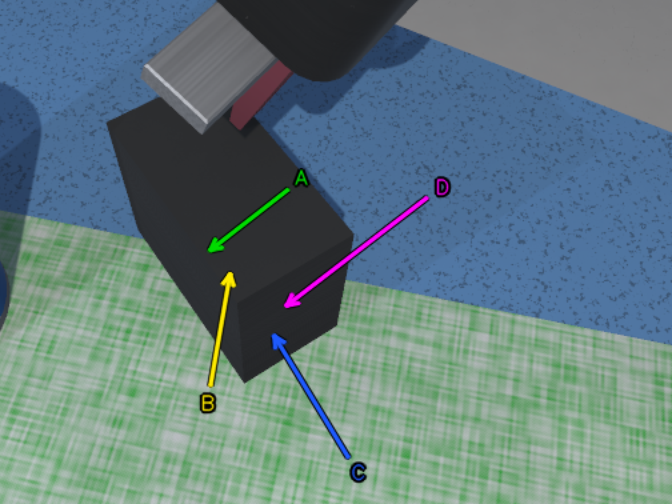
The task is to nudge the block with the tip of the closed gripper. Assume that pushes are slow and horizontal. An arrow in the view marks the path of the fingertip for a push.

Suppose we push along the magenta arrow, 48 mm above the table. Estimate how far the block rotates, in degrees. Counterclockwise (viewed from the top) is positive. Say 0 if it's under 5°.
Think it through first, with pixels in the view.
The push goes from (426, 198) to (286, 305).
In the view, it goes mostly left.
The center of mass is at (229, 231). Projected to the push's height, it's at (228, 213).
The push's line passes below the center of mass.
Pushing left, below the center of mass, turns it clockwise.
Answer: -28
